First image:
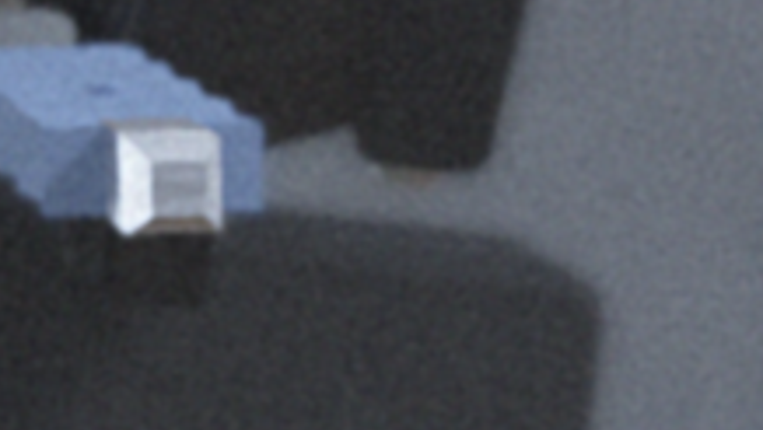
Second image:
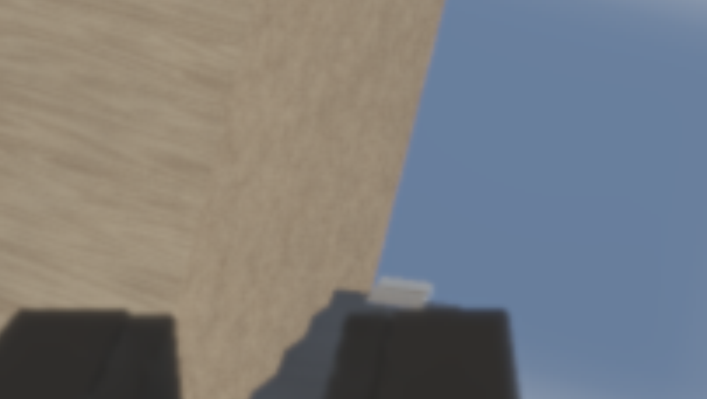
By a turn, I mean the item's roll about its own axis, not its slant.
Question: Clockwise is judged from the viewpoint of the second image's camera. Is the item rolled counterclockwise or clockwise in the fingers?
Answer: Clockwise
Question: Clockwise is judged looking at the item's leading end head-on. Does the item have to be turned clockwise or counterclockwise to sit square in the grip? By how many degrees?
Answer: Clockwise, 8.0°
